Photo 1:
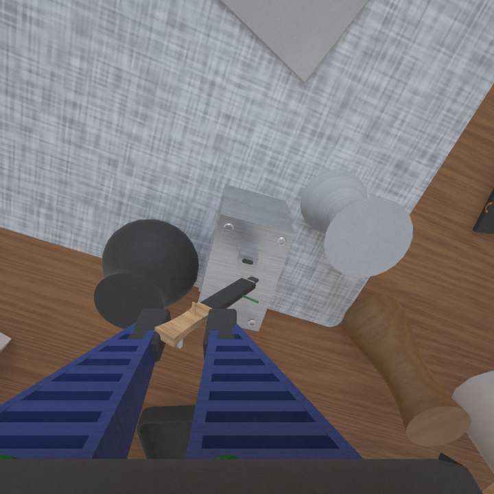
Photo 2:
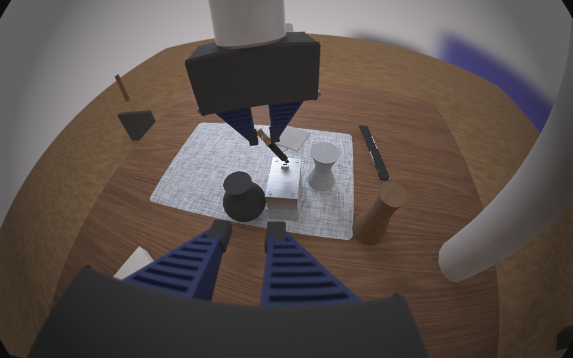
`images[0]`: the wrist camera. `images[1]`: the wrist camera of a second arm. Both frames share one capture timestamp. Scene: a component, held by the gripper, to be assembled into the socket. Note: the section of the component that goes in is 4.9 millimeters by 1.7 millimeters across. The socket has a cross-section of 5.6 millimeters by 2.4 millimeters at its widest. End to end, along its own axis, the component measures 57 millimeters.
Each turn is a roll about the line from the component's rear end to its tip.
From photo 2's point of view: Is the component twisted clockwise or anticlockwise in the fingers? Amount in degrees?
9° clockwise
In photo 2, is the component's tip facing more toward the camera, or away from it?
Away
